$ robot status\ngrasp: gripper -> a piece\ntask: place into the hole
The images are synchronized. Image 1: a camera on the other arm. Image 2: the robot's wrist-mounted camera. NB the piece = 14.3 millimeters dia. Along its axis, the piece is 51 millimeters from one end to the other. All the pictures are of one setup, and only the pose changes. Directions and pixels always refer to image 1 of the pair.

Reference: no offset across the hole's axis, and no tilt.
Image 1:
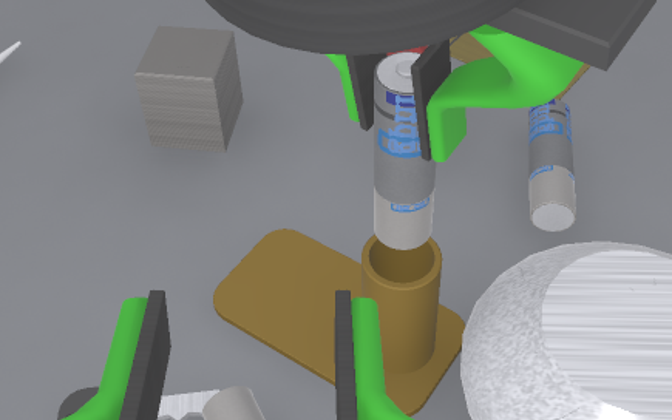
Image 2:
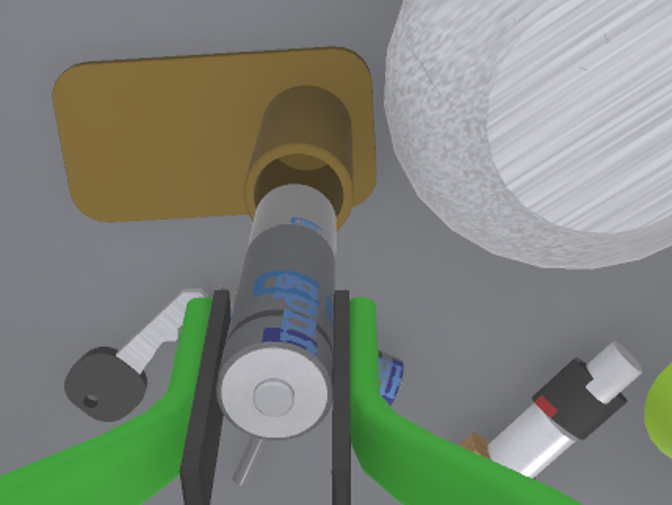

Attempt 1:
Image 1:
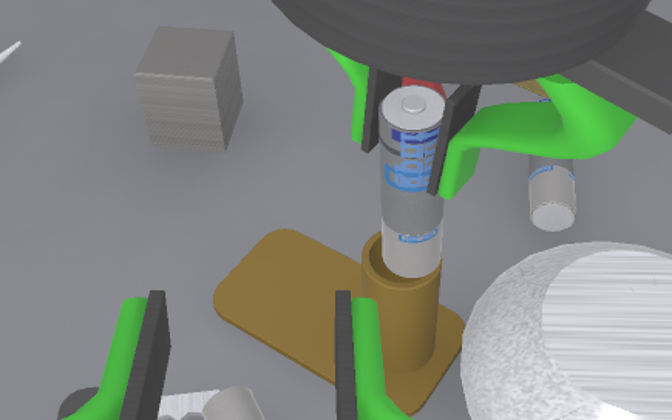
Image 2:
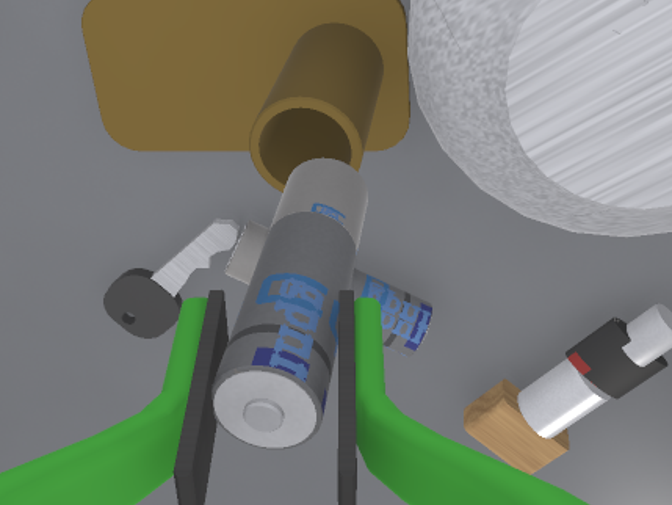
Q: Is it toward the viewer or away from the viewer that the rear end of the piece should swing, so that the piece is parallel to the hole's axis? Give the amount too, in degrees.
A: 2° away
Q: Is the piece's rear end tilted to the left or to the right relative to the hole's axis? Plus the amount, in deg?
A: 1° left
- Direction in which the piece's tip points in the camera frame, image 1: [0.07, 0.69, 0.72]

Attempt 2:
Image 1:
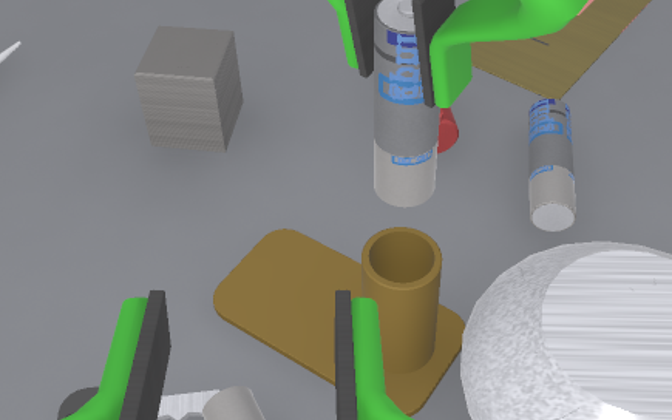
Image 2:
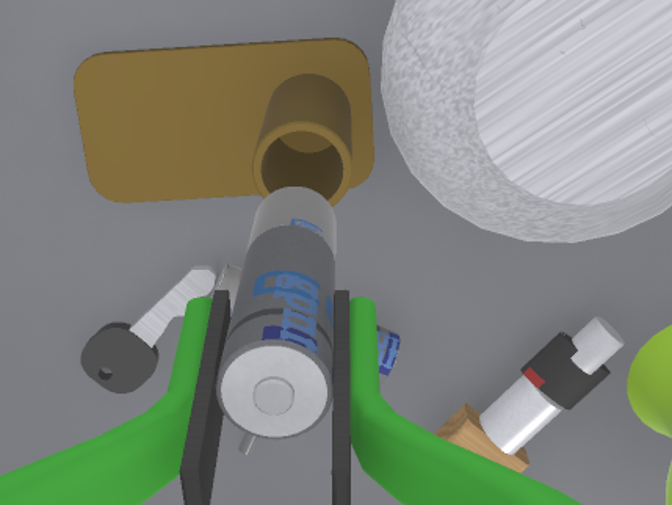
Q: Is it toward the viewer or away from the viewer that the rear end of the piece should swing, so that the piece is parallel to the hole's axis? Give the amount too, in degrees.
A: 0°
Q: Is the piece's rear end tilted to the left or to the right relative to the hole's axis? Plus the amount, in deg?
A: 0°
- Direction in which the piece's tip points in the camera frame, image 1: [0.05, 0.71, 0.70]

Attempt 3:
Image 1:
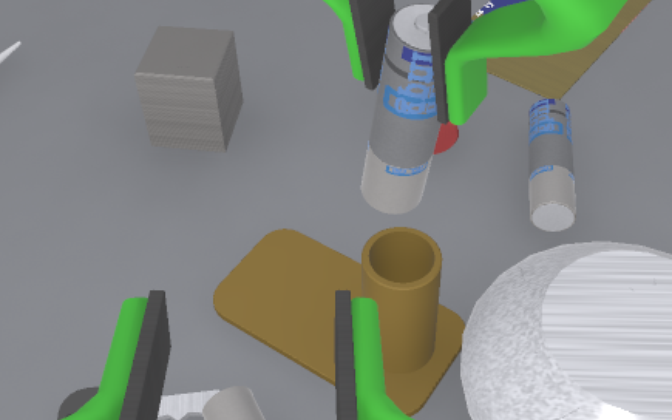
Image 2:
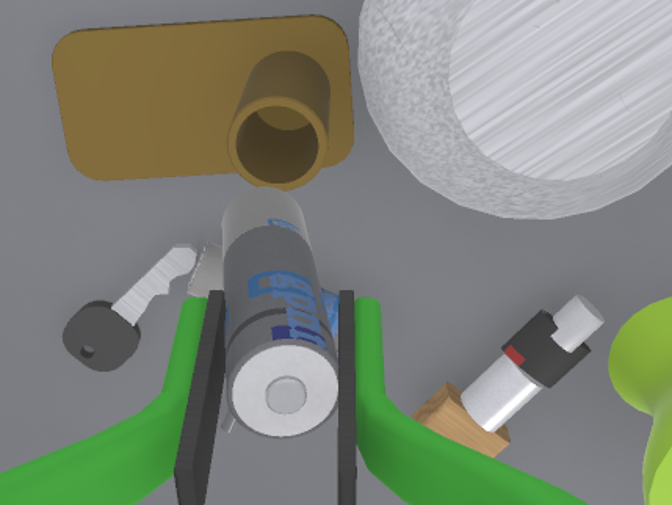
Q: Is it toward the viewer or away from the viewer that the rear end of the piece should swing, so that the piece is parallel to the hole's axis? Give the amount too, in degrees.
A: 4° away
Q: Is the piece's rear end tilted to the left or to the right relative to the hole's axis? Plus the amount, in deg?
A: 7° right
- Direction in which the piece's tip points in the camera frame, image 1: [-0.07, 0.65, 0.75]

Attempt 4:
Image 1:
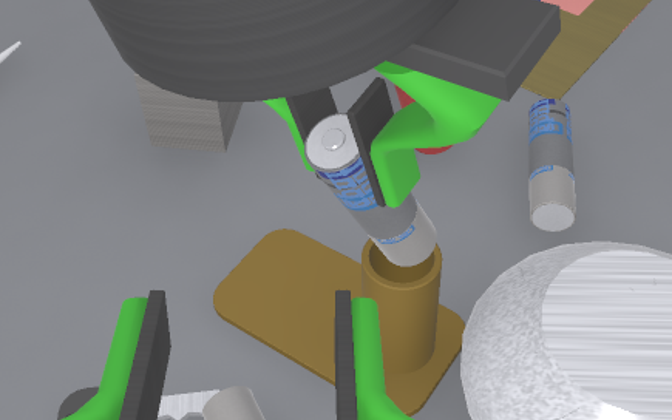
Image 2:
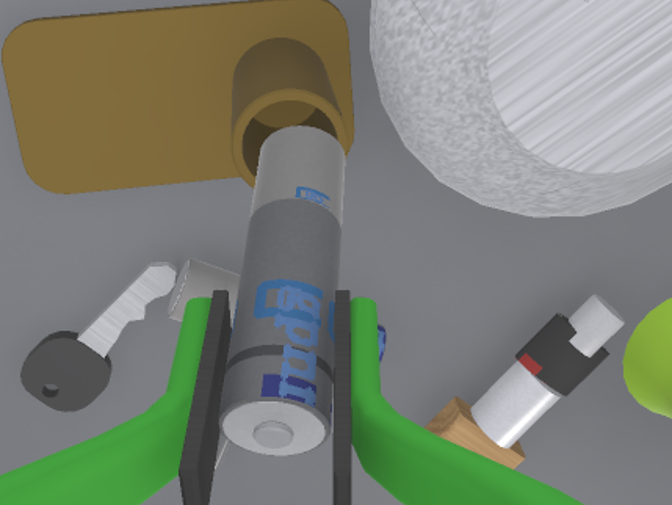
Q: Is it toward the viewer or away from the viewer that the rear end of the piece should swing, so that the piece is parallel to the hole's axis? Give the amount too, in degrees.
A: 15° away
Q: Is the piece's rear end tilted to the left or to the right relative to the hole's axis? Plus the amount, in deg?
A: 19° left
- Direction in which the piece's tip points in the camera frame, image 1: [0.40, 0.49, 0.78]

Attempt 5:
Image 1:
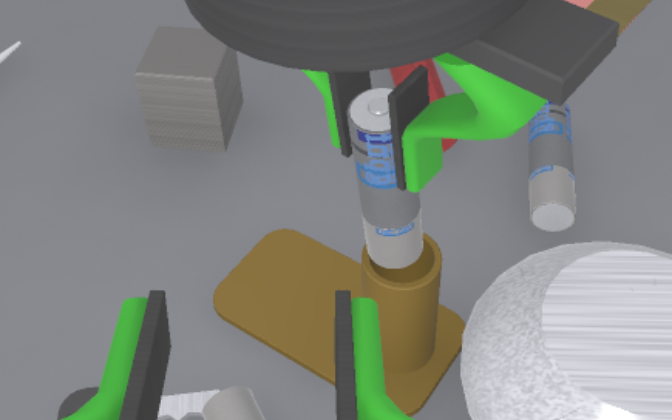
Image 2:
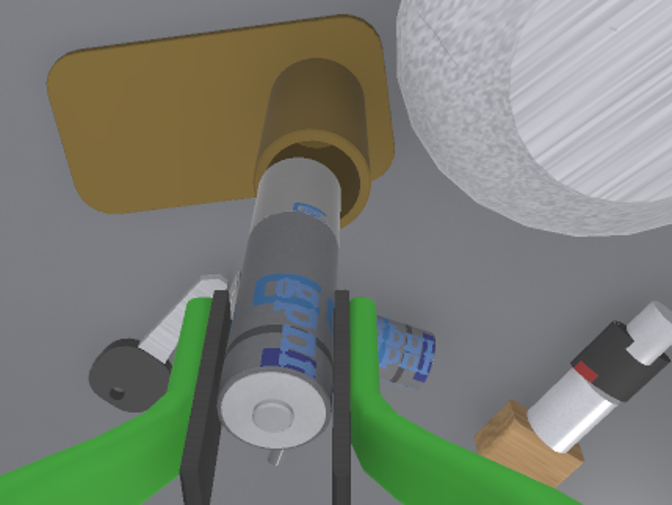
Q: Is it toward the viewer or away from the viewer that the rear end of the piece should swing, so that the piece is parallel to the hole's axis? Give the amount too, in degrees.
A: 3° away
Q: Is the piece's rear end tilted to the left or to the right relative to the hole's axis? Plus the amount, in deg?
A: 5° left
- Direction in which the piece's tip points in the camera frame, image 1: [0.13, 0.67, 0.73]
